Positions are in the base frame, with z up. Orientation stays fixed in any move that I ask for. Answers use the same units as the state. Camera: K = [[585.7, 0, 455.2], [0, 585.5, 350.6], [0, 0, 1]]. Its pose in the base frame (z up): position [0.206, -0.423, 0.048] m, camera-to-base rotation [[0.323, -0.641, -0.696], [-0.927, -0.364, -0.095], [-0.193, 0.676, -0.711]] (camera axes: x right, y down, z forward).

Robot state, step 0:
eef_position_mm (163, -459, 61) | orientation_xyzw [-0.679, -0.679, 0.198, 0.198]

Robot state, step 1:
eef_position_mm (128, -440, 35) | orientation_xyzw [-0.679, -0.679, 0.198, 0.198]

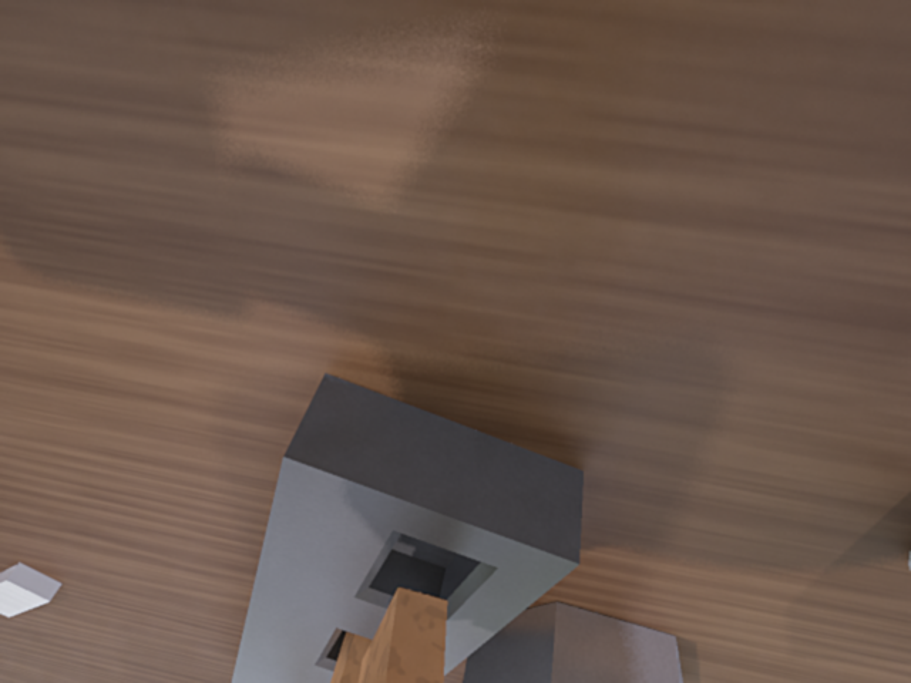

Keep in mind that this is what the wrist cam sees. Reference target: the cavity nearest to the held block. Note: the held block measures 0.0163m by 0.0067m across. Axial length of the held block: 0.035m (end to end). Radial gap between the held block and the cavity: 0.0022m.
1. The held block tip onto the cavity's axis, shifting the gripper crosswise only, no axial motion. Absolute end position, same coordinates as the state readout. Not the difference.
(131, -440, 35)

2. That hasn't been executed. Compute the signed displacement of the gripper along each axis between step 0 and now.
(-35, 19, -26)
